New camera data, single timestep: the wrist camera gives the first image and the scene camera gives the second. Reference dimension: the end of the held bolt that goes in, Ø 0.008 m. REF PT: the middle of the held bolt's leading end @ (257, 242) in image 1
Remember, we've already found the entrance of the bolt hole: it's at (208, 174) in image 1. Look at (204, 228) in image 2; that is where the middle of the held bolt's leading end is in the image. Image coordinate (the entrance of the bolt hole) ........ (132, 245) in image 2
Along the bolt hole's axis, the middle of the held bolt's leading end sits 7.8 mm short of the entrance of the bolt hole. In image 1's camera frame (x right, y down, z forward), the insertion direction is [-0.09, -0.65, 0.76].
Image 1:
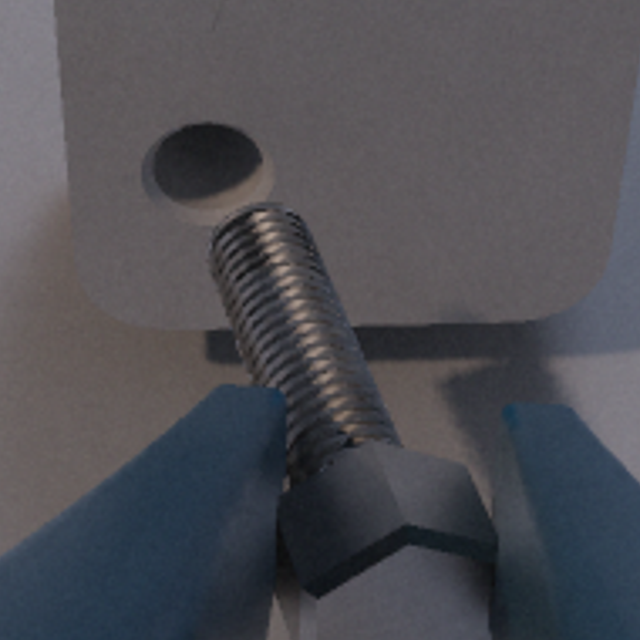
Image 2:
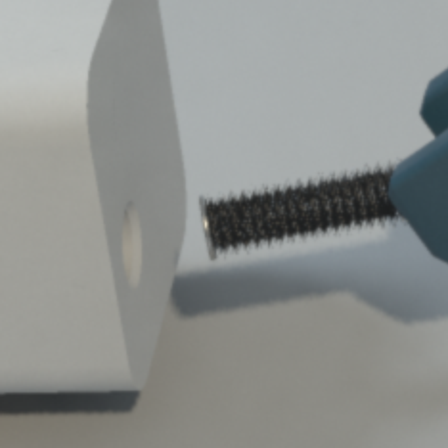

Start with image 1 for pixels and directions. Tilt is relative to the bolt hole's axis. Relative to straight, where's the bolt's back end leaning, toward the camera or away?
It's leaning toward the camera.
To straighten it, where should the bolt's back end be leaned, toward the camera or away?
It should be leaned away from the camera.
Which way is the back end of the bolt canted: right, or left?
It's canted right.
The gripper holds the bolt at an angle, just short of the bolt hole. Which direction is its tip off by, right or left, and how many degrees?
Left, 12 degrees
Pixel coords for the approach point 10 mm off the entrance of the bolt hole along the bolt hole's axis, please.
(209, 260)
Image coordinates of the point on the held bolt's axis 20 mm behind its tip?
(328, 423)
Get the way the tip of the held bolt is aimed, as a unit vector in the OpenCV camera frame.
[-0.30, -0.60, 0.75]
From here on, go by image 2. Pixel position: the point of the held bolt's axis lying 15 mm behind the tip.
(335, 203)
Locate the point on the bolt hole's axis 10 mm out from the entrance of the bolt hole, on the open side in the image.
(219, 242)
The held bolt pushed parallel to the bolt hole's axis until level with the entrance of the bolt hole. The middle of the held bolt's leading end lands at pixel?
(137, 230)
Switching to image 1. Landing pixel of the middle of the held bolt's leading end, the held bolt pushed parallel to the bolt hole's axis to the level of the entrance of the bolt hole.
(254, 176)
